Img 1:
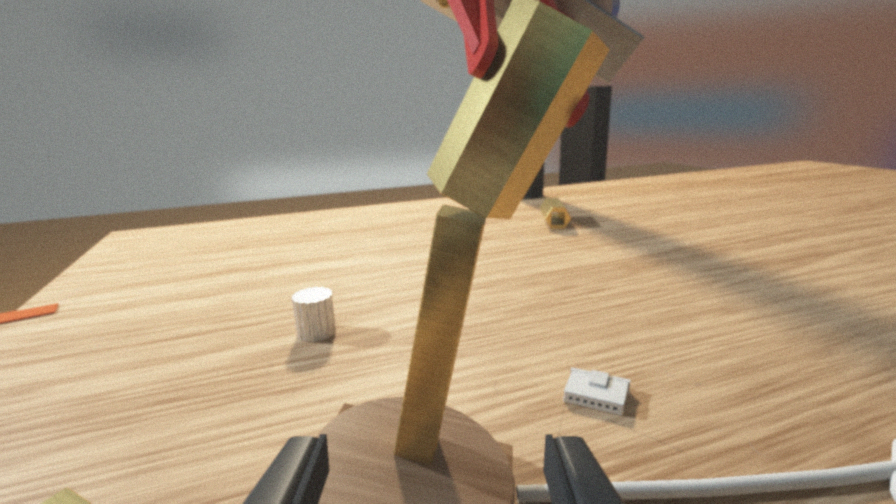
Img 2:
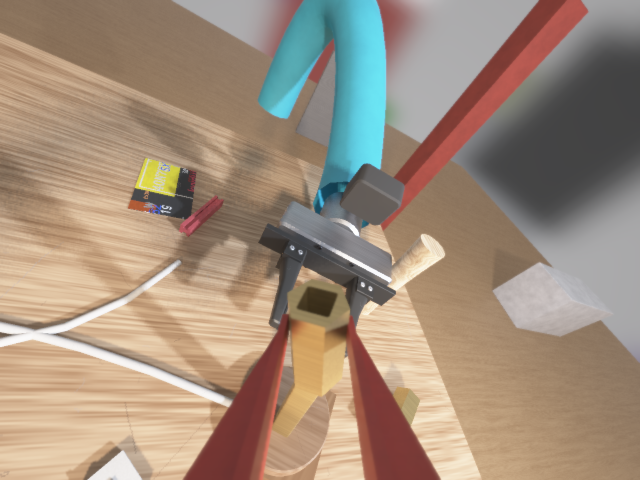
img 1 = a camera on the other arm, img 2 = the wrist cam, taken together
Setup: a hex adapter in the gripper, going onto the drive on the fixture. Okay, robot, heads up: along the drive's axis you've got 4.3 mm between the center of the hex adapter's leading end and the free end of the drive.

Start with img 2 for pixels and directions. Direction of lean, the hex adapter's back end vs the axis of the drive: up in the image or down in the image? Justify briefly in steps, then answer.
Leading end at [316, 370]
30 mm back along its center line: [317, 329]
If it were straight, that would be at [336, 337]
The difference has a component of 6.2 px up in the image
At about 2.16 px/mm, that's 6.2 / 2.16 = 2.9 mm
Its back end leans asin(2.9 / 30) = 6° that way, so its leading end points down in the image
So: Up
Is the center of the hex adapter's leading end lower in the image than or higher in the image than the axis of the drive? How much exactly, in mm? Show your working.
Leading end at [316, 370], drive at [315, 370]
Gap along the axis ≈ 4.3 mm
Pushed straight on, it lands at [313, 374]
Its miss has a component of 3.7 px down in the image
Scale that way ≈ 2.05 px/mm
Offset = 3.7 / 2.05 = 1.8 mm
So: Lower, 1.8 mm
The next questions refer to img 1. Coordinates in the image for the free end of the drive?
[462, 213]
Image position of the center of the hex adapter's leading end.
[468, 197]
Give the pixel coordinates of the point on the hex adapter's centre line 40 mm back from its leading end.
[546, 52]
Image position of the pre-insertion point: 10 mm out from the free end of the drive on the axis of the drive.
[469, 177]
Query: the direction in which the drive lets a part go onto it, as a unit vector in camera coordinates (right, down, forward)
[-0.18, 0.93, 0.33]
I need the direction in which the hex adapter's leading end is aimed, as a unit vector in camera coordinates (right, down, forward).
[-0.45, 0.82, 0.34]
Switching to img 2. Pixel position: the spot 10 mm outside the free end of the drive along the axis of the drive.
[321, 361]
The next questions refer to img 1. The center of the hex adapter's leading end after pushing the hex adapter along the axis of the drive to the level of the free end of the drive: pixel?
[465, 212]
